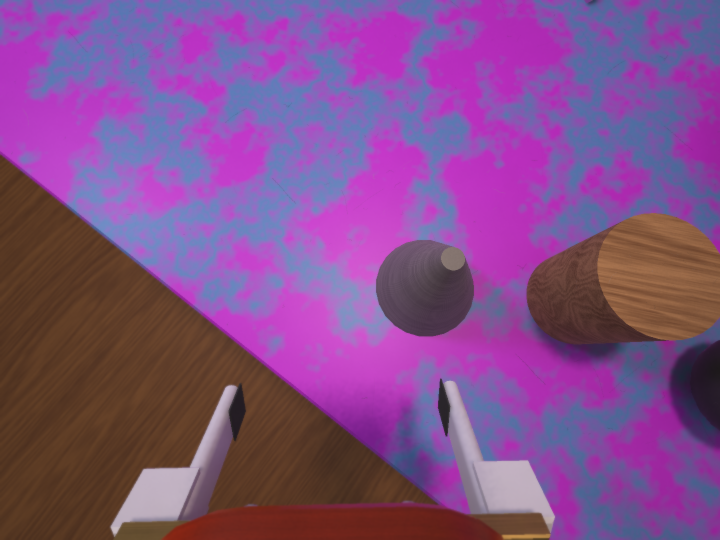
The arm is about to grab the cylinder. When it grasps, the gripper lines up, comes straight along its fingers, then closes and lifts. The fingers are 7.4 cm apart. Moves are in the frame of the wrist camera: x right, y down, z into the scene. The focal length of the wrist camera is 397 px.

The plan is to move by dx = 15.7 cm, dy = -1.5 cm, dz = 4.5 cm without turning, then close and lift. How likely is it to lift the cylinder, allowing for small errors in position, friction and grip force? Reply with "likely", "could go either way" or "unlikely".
unlikely

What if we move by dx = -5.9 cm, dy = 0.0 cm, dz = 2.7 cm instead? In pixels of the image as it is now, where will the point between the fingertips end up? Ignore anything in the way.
[211, 376]

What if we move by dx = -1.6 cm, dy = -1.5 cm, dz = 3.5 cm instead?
[311, 339]

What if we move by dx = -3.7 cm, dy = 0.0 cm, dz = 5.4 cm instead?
[273, 362]

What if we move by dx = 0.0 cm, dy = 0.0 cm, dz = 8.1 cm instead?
[347, 351]
